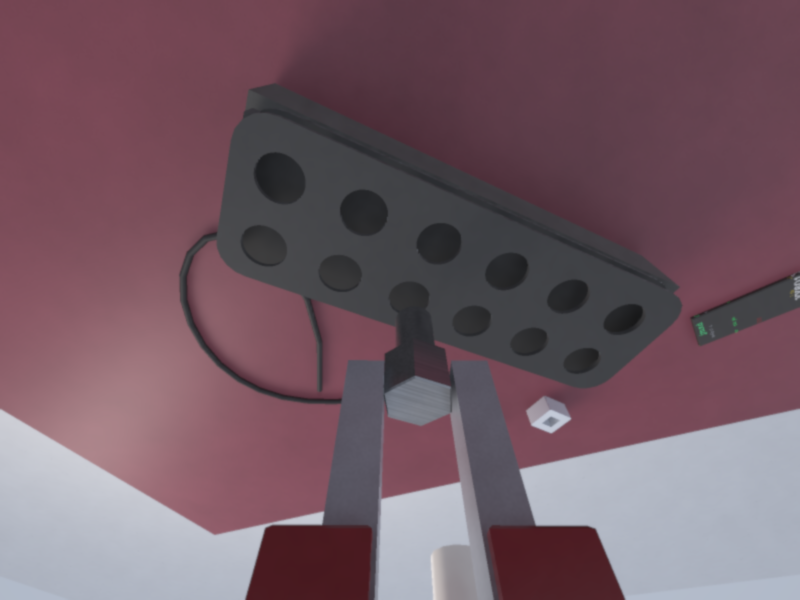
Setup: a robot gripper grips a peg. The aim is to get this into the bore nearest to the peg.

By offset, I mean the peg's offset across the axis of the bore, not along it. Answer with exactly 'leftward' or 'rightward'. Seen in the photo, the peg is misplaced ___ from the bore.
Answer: rightward
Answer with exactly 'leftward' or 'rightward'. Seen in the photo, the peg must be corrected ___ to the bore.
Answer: leftward
